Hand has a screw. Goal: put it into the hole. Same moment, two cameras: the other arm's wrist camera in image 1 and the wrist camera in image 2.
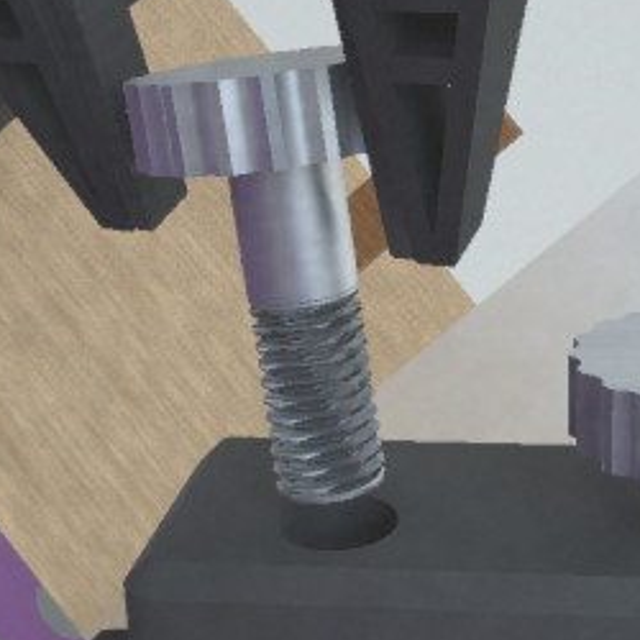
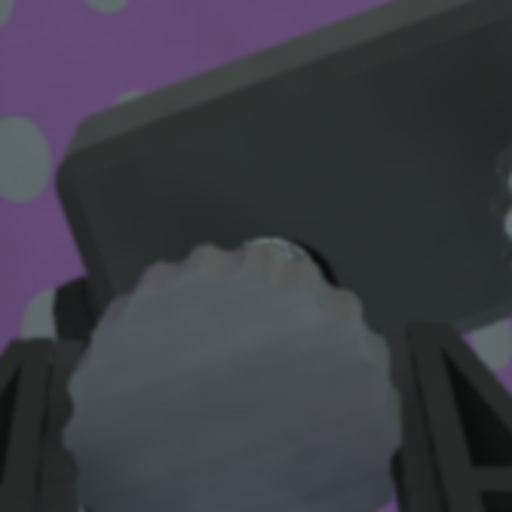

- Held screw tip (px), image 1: (332, 483)
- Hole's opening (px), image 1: (338, 520)
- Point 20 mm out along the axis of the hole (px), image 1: (329, 307)
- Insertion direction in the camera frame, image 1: [0.02, 0.96, 0.27]
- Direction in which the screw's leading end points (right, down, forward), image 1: [0.12, 0.97, 0.22]
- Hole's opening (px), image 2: (283, 295)
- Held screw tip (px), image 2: (270, 288)
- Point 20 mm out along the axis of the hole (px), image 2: (294, 363)
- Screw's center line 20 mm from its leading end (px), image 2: (251, 356)
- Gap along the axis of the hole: 2.7 mm
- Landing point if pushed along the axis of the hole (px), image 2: (269, 280)
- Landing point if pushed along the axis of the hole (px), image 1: (333, 511)
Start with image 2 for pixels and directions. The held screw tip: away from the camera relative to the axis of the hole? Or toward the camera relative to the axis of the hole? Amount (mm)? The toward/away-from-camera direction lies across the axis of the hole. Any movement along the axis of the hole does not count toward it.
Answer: 1.6 mm toward
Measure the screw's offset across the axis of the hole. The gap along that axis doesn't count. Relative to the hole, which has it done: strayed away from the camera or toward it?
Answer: toward
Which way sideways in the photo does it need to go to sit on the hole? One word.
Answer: right
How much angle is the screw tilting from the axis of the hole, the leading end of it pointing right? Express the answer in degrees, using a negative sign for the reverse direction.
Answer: +7
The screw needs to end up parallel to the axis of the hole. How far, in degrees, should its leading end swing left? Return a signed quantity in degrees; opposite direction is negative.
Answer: +7
